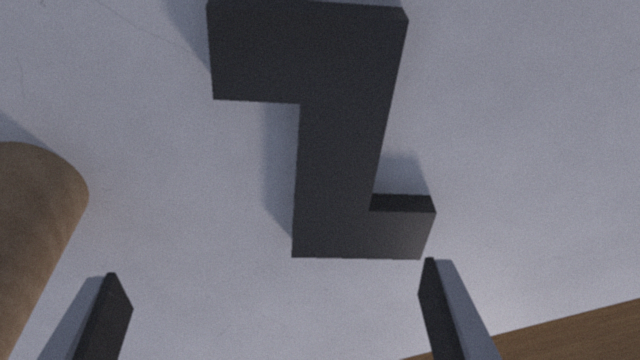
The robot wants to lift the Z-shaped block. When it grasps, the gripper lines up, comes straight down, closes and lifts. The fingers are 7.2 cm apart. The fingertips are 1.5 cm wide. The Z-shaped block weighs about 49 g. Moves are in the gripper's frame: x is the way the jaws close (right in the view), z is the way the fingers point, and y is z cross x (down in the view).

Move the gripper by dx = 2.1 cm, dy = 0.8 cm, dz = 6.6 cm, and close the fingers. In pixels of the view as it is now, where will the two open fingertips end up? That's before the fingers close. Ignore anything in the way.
[240, 151] and [433, 143]

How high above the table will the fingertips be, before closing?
0.5 cm

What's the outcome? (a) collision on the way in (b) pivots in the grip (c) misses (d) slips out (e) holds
e
